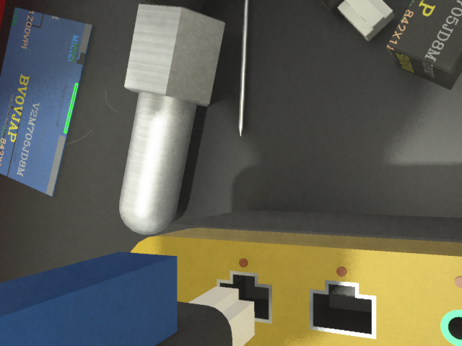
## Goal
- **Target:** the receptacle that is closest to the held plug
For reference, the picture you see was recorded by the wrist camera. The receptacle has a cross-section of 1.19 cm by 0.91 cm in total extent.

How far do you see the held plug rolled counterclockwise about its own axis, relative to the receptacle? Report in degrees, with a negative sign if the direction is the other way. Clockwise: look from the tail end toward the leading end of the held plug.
0

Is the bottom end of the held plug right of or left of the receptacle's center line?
Right

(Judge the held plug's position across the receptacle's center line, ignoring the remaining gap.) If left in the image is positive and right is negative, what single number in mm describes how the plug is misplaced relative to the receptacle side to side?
-0.9 mm

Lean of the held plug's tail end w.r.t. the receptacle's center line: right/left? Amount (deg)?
0°

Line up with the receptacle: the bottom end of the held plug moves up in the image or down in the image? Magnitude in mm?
Up, 0.1 mm

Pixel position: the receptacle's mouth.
(243, 300)

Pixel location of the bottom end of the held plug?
(228, 314)

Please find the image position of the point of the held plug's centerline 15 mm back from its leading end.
(191, 341)

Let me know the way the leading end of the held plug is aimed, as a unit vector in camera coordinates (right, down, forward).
[0.42, -0.04, 0.90]

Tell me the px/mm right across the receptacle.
4.2

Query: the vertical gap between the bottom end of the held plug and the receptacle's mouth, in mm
10.0 mm

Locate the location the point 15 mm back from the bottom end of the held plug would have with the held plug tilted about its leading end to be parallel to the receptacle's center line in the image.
(190, 338)

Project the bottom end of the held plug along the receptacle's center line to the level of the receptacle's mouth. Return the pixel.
(247, 301)
